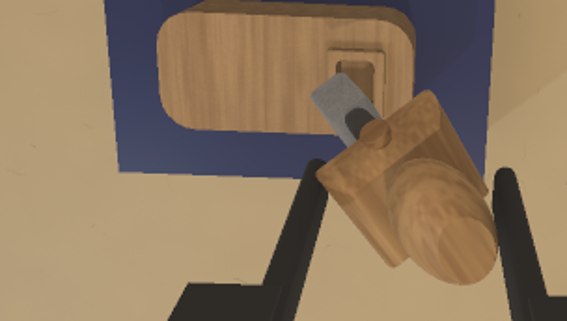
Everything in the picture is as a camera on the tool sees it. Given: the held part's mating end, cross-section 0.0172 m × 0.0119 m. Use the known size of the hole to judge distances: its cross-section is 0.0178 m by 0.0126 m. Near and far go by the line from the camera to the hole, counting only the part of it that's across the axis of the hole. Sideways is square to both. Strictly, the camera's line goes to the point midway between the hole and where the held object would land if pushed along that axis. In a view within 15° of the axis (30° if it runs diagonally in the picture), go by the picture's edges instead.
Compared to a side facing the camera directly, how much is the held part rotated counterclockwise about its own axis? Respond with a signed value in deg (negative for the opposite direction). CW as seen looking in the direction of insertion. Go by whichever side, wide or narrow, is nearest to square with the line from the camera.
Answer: -5
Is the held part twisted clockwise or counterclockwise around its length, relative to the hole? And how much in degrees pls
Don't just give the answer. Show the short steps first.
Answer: Across its tip, its midline runs from (322, 113) to (354, 89)
Matched to the hole, that would run from (319, 104) to (356, 98)
So it's rolled about 32° counterclockwise
Answer: counterclockwise, 32°
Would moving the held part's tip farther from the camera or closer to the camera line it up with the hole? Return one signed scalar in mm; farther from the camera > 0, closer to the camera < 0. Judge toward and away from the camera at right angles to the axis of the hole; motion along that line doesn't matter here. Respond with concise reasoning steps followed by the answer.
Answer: Tip at (338, 101), hole at (354, 87)
Gap along the axis ≈ 27.1 mm
Pushed straight in, it lands at (349, 77)
Its miss has a component of 7.2 px closer to the camera
Scale that way ≈ 2.96 px/mm
Offset = 7.2 / 2.96 = 2.4 mm
Answer: +2.4
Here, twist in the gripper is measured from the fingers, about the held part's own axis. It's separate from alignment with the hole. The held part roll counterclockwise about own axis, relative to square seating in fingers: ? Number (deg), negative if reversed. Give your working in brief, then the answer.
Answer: Across its tip, its midline runs from (322, 113) to (354, 89)
Square in the fingers, that would run from (319, 105) to (356, 97)
So it's rolled about 30° counterclockwise
Answer: +30
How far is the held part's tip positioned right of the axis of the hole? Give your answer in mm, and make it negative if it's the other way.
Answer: -2.7
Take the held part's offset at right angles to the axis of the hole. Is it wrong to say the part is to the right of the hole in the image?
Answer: Yes
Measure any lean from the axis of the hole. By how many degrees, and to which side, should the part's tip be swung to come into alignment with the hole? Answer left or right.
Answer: 32 degrees, right
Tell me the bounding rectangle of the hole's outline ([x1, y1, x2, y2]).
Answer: [335, 59, 374, 114]
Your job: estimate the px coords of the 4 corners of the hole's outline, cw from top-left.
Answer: (335, 59), (374, 61), (373, 114), (335, 112)
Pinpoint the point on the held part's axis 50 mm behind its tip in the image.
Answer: (418, 194)
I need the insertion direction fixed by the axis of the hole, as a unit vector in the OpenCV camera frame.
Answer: [-0.01, -0.28, 0.96]
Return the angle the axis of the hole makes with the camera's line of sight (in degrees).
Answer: 17°
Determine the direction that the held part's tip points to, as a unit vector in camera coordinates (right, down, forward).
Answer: [-0.49, -0.43, 0.75]
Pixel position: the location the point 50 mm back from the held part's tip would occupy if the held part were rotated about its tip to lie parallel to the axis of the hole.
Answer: (308, 166)
